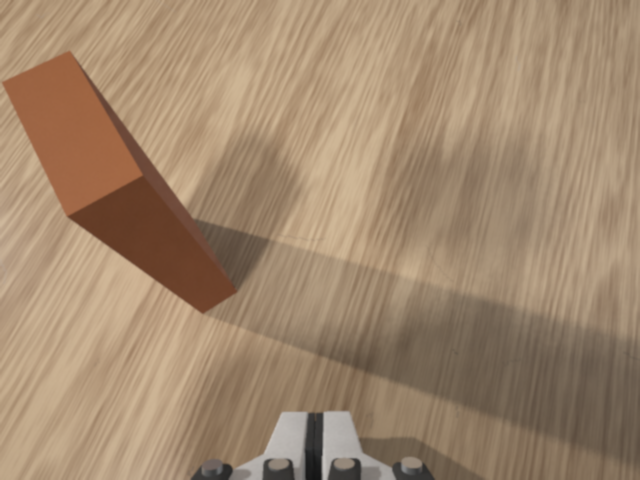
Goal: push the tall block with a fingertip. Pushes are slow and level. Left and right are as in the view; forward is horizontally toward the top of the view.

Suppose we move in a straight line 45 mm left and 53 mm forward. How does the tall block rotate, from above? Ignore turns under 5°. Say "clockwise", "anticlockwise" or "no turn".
clockwise

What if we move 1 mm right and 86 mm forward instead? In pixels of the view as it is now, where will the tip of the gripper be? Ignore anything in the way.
[319, 198]
